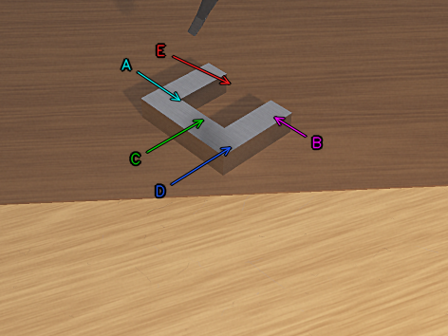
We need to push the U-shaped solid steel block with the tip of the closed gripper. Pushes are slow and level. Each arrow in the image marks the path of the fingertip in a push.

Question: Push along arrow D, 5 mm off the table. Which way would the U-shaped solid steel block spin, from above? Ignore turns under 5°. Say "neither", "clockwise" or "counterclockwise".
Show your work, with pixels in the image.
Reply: The push goes from (171, 184) to (229, 147).
In the image, it goes mostly right.
The center of mass is at (209, 118). Projected to the push's height, it's at (209, 123).
The push's line passes below the center of mass.
Pushing right, below the center of mass, turns it counterclockwise.
Answer: counterclockwise
